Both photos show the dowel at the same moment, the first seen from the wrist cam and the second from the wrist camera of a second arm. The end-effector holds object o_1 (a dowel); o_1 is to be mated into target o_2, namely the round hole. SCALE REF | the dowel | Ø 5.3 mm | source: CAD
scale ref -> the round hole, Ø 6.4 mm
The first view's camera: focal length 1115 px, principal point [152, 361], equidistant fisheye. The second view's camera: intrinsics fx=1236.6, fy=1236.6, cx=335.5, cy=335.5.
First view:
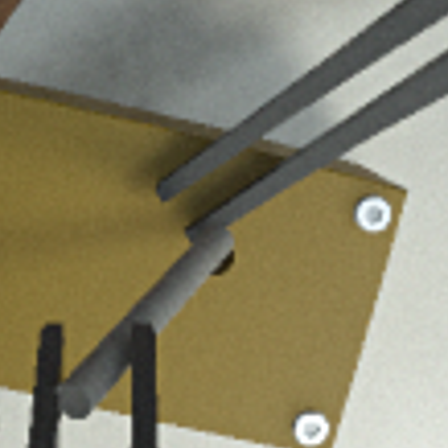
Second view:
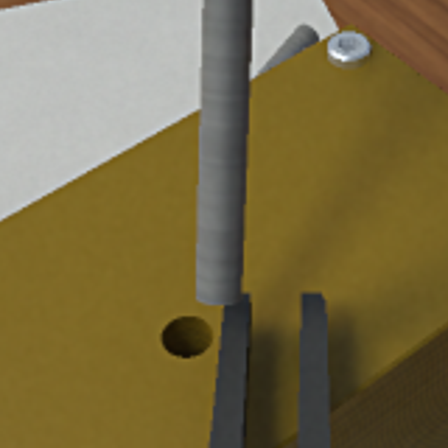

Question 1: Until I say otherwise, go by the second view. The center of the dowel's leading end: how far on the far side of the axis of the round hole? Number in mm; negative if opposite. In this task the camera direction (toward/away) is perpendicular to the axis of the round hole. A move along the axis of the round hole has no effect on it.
-3.0
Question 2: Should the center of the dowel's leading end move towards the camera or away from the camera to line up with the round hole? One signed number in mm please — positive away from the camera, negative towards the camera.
3.0
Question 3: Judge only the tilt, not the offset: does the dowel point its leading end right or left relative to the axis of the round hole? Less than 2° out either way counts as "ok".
left
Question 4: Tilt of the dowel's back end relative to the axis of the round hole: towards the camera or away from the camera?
away
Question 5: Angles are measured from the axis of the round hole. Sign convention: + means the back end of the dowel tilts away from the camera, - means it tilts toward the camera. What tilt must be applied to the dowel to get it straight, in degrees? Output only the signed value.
-29
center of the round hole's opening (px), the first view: [215, 257]
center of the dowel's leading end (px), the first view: [218, 239]
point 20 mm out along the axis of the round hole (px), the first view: [227, 282]
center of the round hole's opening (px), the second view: [187, 336]
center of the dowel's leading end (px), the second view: [218, 297]
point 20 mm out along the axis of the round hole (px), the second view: [174, 226]
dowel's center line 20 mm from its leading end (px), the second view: [224, 124]
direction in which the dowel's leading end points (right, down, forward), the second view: [-0.07, 0.92, 0.39]
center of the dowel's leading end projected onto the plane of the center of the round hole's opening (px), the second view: [223, 352]
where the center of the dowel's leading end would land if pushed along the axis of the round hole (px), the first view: [212, 228]
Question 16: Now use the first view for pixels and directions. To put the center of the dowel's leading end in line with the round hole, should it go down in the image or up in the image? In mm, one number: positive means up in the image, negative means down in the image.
-5.1
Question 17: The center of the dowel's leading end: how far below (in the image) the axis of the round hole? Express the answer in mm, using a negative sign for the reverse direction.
-5.1
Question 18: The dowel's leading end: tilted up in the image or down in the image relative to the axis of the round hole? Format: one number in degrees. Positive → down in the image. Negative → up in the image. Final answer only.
-14
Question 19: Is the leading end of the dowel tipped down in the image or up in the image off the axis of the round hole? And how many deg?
14° up
